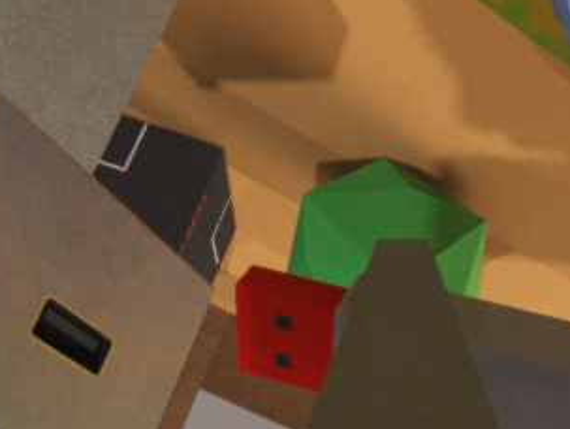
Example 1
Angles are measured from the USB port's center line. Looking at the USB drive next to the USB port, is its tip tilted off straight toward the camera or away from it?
Its tip is tilted off toward the camera.
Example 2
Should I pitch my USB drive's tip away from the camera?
Yes.
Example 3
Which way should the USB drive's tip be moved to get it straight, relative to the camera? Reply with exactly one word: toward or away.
away
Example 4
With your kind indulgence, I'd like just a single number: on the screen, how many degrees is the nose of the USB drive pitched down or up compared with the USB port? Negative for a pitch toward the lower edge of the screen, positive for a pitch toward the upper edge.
+6°
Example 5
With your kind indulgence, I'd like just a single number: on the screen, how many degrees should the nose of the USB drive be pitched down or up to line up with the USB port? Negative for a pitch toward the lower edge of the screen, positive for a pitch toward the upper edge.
-6°
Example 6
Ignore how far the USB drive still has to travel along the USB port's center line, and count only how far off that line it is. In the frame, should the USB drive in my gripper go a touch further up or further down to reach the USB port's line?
down
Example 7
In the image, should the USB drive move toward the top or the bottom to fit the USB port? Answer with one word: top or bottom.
bottom
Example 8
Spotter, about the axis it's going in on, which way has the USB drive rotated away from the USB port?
Clockwise
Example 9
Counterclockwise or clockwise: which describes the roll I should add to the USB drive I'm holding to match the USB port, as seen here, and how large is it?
Counterclockwise, 32°.
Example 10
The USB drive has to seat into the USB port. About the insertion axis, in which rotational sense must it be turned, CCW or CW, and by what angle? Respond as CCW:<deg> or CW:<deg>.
CCW:32
